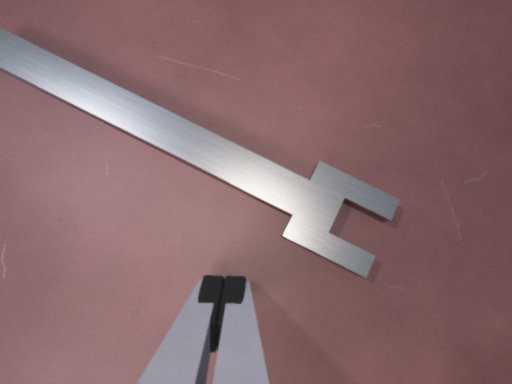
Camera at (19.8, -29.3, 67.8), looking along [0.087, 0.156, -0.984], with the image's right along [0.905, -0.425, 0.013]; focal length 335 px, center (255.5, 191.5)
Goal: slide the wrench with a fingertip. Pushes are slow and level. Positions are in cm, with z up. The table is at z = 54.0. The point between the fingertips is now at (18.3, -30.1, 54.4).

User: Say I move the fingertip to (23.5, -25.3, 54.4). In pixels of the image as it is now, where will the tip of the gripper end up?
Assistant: (289, 126)

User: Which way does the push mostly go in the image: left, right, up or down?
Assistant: up

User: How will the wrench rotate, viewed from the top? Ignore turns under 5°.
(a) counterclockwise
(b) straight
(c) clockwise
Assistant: a
